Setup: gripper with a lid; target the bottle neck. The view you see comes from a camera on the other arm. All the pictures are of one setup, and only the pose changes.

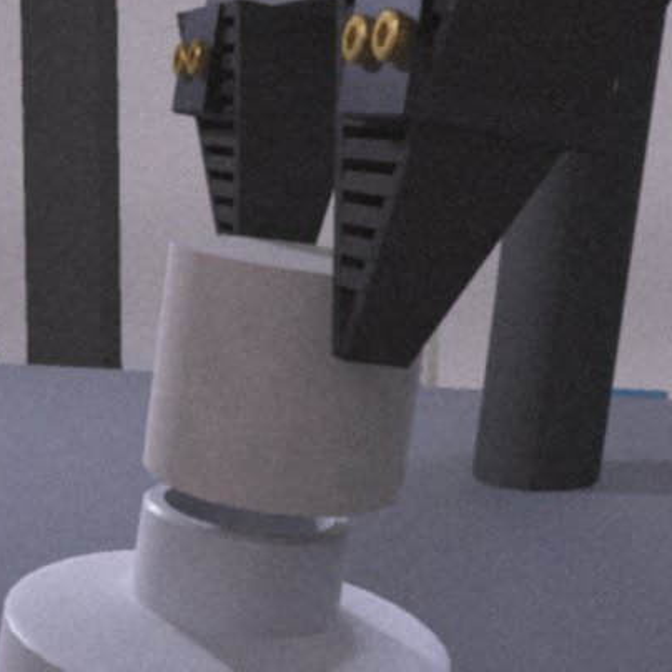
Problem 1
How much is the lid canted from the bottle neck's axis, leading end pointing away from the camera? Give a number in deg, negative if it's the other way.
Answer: 2

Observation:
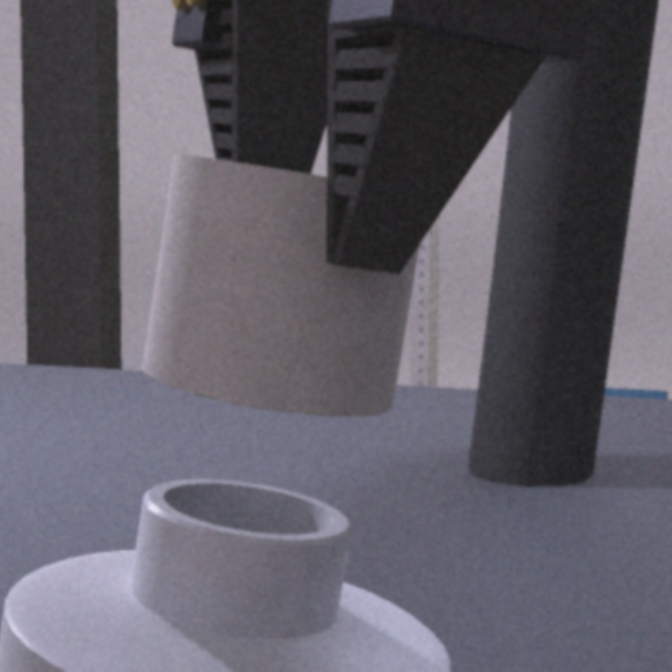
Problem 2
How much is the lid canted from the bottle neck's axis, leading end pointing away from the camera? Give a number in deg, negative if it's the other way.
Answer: 0

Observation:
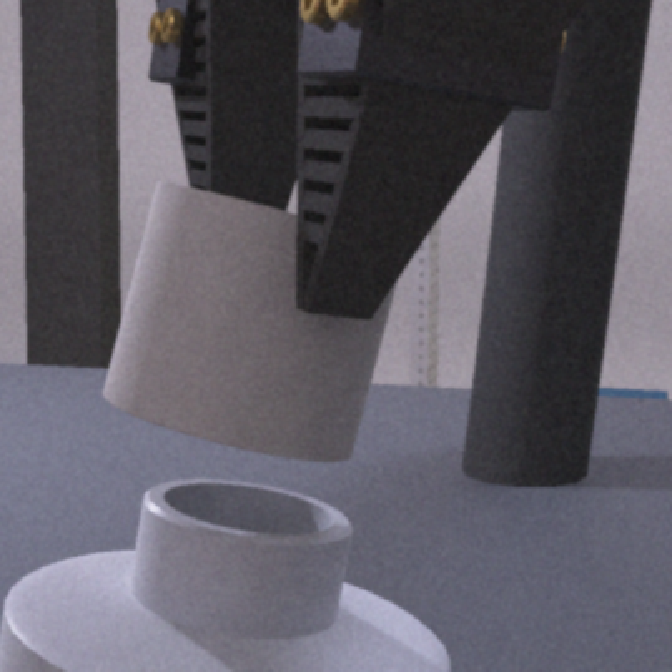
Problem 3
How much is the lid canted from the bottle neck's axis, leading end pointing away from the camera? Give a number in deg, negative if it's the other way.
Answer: -3

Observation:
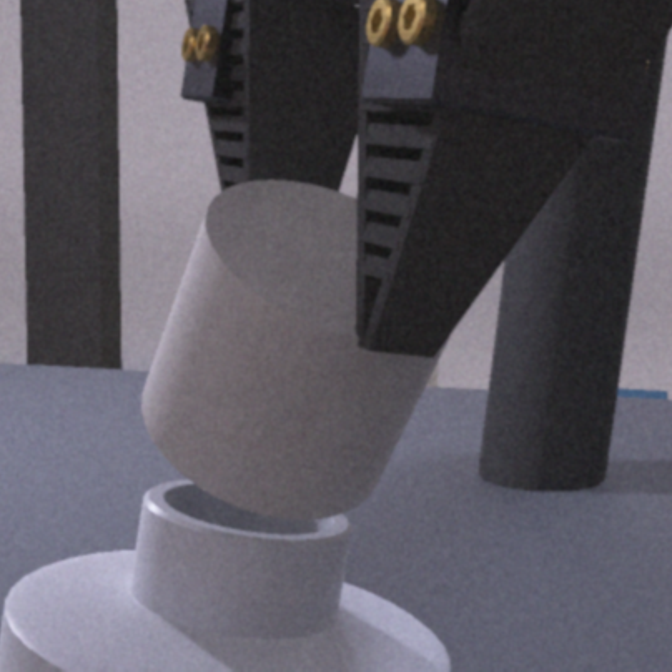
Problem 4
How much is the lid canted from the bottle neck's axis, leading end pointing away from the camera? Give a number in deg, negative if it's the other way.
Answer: 27

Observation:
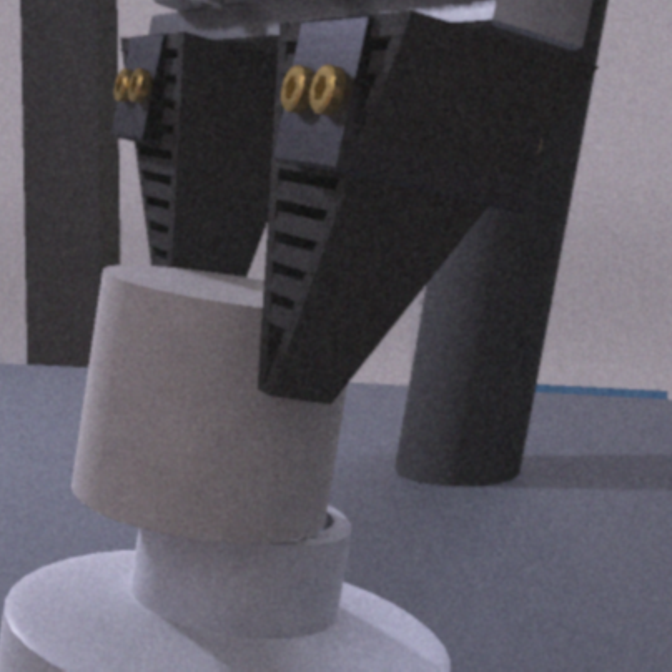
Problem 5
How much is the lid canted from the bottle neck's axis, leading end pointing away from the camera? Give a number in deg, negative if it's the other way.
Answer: 1

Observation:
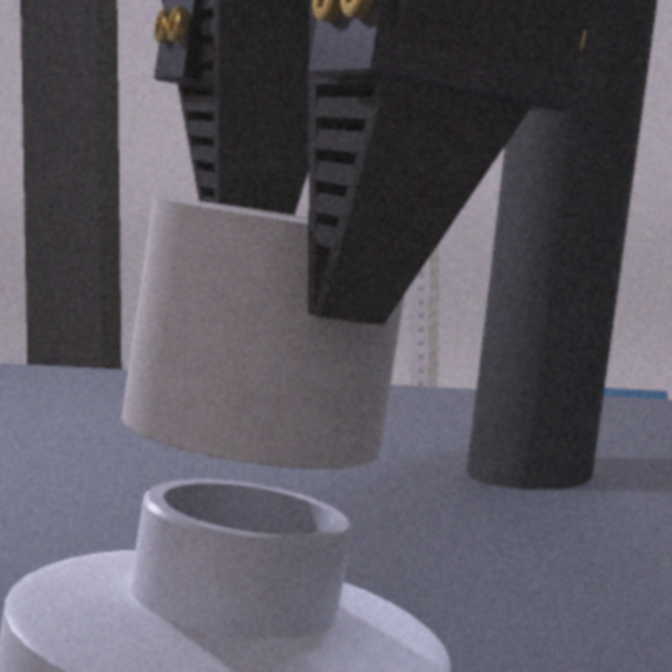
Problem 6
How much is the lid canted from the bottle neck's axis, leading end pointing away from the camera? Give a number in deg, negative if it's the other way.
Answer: -1
